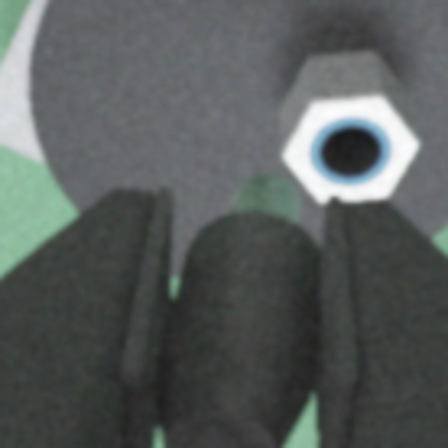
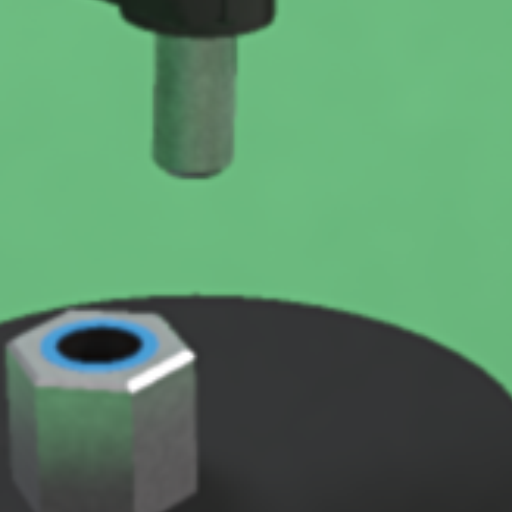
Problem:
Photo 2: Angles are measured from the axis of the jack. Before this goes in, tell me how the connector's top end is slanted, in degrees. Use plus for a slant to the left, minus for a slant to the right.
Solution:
-3.0°
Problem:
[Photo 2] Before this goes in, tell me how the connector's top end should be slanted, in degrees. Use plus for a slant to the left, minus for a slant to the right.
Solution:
+3.0°
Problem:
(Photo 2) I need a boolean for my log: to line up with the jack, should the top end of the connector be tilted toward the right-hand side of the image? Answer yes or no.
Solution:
no
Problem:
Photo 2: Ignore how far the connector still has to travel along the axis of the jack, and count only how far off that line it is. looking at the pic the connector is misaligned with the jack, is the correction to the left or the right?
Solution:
to the left
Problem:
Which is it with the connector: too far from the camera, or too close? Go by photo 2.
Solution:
Too far from the camera, 3.9 mm.
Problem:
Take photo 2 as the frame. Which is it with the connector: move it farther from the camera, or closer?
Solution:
Move it closer to the camera, 3.9 mm.
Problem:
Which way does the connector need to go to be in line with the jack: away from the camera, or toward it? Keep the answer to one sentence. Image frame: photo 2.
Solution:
It needs to go toward the camera.
